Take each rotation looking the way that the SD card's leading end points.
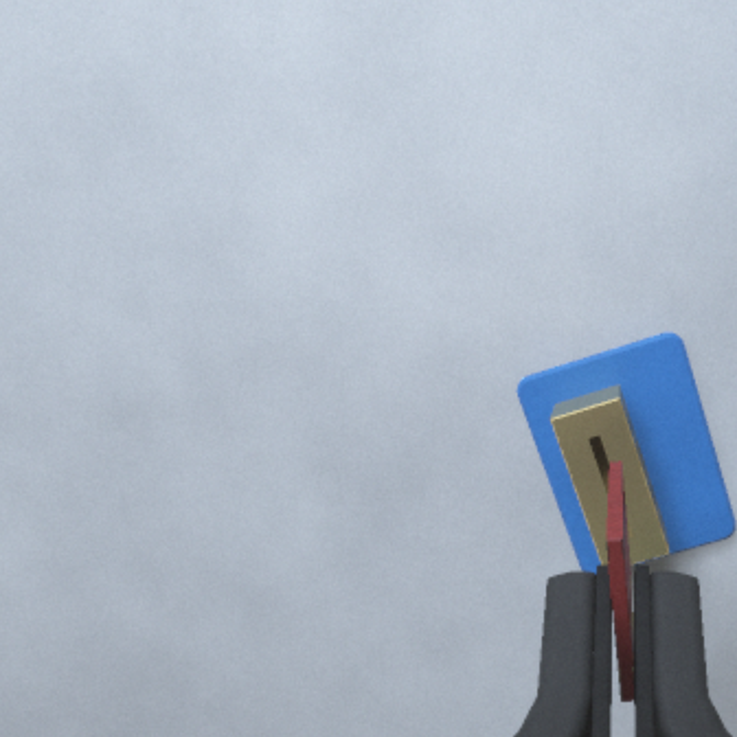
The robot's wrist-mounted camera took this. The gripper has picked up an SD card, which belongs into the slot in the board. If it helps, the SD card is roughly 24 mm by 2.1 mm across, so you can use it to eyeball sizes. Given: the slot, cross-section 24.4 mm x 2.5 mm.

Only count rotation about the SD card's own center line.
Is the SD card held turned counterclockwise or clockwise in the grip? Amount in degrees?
counterclockwise, 4 degrees
